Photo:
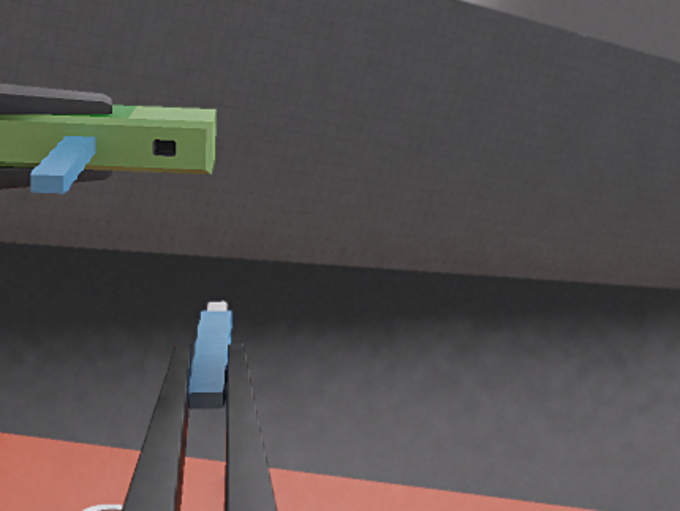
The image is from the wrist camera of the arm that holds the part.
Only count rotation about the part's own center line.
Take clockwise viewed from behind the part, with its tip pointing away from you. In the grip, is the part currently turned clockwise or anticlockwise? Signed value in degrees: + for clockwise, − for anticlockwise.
-4
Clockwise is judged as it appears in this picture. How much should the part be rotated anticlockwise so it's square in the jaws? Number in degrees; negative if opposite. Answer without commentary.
-4
